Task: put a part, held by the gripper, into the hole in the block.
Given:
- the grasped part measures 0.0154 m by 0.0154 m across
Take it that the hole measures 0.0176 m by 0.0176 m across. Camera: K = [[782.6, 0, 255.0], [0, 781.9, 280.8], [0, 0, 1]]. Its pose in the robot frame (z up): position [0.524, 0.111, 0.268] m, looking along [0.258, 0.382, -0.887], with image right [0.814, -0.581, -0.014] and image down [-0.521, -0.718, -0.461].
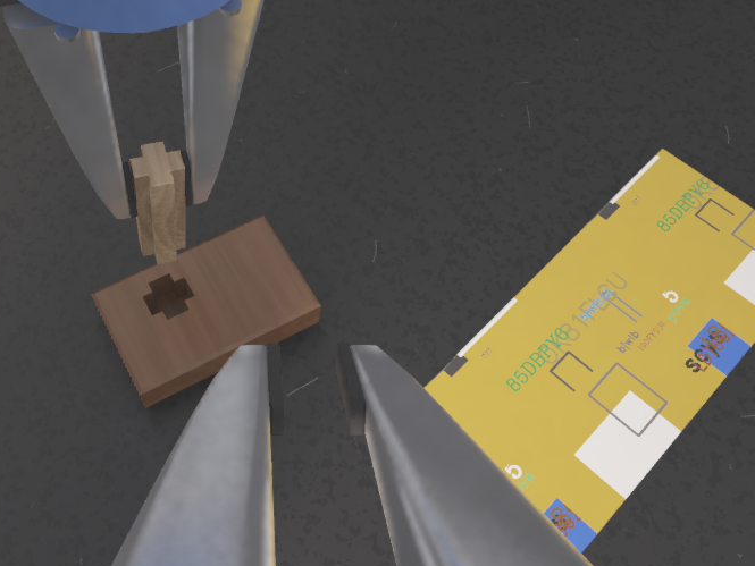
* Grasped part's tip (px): (162, 244)
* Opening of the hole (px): (168, 296)
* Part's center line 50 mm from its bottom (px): (157, 163)
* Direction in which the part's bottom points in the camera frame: [-0.08, 0.44, 0.89]
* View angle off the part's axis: 29 degrees
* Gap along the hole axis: 23.5 mm
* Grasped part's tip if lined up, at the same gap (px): (160, 266)
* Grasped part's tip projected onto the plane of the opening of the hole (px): (169, 274)
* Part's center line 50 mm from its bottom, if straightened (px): (142, 160)

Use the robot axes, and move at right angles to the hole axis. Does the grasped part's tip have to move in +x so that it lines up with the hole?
No

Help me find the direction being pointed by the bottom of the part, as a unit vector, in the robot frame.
[-0.06, 0.07, -1.00]

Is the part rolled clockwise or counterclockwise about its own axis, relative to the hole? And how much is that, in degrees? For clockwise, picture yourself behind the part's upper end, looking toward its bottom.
Clockwise, 13 degrees

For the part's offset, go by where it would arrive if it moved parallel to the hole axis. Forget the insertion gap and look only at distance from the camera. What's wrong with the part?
Too far from the camera.

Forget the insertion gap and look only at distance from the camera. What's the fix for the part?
Move it toward the camera.

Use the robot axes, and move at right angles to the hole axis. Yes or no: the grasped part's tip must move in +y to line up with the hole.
No

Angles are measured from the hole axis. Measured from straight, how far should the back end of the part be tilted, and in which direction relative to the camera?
3°, away from the camera

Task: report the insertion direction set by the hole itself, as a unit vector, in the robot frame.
[0.00, 0.00, -1.00]
